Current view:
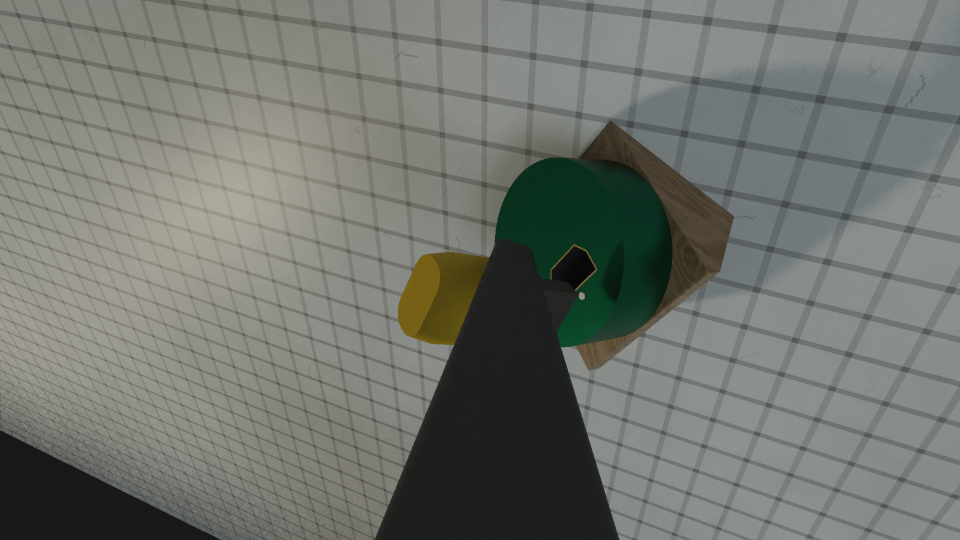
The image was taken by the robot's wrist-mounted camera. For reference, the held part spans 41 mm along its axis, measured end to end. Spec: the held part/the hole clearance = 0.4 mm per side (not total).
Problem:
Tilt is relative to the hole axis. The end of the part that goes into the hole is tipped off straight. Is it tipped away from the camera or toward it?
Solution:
away

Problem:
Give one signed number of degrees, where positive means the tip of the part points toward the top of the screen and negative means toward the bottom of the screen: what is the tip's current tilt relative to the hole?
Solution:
-10

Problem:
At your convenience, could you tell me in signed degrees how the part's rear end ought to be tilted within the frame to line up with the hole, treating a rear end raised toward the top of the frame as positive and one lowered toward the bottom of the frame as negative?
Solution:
-10°

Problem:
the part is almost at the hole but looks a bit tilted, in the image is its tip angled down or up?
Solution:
its tip is angled down.

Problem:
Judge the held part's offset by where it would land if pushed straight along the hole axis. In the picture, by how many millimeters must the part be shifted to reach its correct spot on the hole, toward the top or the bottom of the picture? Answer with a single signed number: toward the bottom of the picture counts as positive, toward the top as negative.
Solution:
-9.3 mm

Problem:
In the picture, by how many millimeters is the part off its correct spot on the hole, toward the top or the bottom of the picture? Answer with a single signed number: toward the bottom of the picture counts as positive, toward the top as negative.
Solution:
+9.3 mm

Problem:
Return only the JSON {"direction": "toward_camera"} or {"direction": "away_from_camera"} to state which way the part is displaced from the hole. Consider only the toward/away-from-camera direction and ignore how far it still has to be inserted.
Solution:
{"direction": "toward_camera"}

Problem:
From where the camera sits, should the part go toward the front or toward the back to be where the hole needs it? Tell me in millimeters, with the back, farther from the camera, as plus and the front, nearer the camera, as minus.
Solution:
+5.1 mm

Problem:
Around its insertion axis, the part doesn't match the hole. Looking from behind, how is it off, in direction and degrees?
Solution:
Counter-clockwise by 21°

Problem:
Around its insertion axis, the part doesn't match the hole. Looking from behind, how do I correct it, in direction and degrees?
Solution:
Clockwise by 21°
